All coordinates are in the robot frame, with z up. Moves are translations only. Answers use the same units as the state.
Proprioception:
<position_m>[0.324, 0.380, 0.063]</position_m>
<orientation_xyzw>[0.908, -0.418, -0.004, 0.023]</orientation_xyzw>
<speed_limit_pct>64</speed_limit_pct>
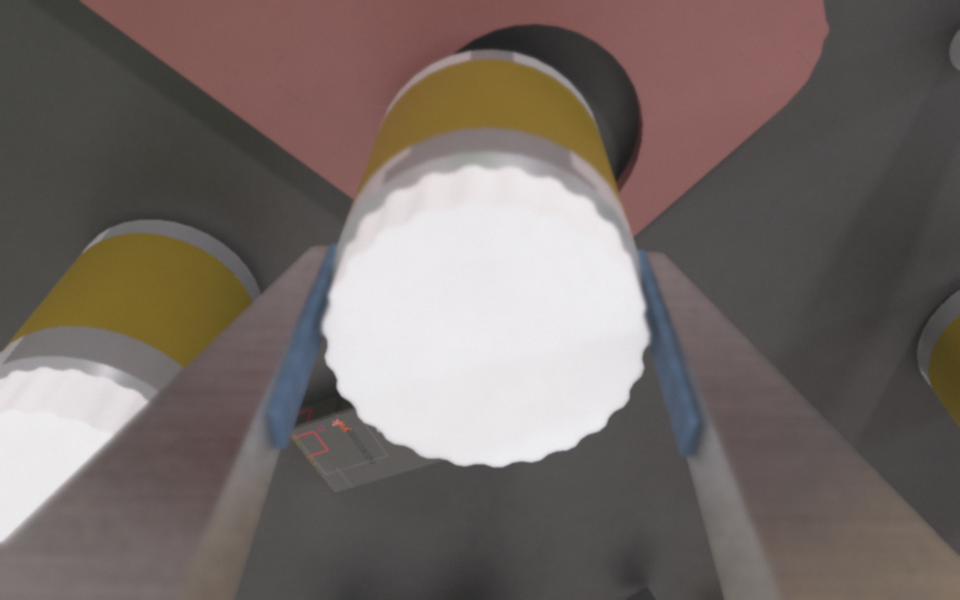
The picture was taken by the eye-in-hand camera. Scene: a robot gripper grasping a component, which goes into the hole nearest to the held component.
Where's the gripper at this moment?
[0.324, 0.380, 0.063]
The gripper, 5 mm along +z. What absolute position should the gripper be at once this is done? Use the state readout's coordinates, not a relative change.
[0.324, 0.380, 0.068]
